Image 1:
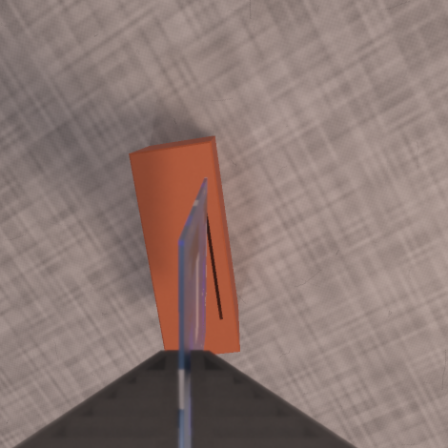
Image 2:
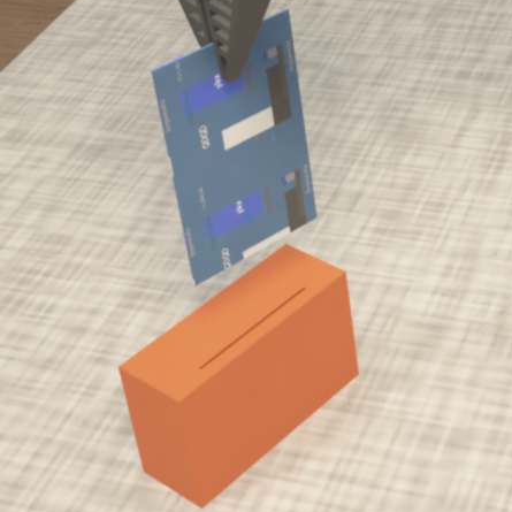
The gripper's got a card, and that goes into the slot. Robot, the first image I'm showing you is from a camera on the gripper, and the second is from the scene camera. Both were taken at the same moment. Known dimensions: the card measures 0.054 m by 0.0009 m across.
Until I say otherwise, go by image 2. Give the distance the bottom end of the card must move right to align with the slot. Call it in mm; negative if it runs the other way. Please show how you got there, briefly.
Tip at (257, 250), slot at (253, 327)
Gap along the axis ≈ 29.7 mm
Pushed straight in, it lands at (268, 315)
Its miss has a component of 15.8 px right
Scale that way ≈ 2.77 px/mm
Offset = 15.8 / 2.77 = 5.7 mm
So: -5.7

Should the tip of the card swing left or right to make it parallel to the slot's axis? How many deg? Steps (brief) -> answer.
Tip at (257, 250)
50 mm back along its center line: (237, 132)
If it were straight, that would be at (237, 132)
The difference has a component of 0.0 px right
At about 3.0 px/mm, that's 0.0 / 3.0 = 0.0 mm
Its tail end leans asin(0.0 / 50) = 0° that way
So: 0°

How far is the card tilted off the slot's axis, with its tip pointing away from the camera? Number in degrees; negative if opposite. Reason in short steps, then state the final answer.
Tip at (257, 250)
50 mm back along its center line: (237, 132)
If it were straight, that would be at (237, 132)
The difference has a component of 0.0 px farther from the camera
At about 1.56 px/mm, that's 0.0 / 1.56 = 0.0 mm
Its tail end leans asin(0.0 / 50) = 0° that way
So: 0

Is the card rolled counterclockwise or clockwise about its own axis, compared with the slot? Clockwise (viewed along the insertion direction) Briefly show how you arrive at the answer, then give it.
Across its tip, its midline runs from (197, 284) to (313, 219)
Matched to the slot, that would run from (205, 288) to (306, 215)
So it's rolled about 9° clockwise
So: Clockwise

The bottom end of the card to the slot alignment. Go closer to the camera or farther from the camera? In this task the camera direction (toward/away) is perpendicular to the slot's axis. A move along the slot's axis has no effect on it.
Closer

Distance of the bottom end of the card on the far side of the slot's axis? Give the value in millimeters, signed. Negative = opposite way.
4.9
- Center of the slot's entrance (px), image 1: (212, 255)
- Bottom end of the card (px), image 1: (205, 258)
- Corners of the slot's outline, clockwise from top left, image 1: (200, 190), (204, 189), (222, 317), (219, 317)
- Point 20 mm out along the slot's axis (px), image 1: (210, 270)
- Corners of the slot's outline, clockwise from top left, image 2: (200, 366), (301, 288), (304, 289), (202, 368)
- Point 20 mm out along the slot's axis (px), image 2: (246, 283)
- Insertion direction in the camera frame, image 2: [0.07, 0.84, 0.54]
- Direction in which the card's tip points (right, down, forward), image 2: [0.07, 0.84, 0.54]
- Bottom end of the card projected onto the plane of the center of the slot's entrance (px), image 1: (208, 237)
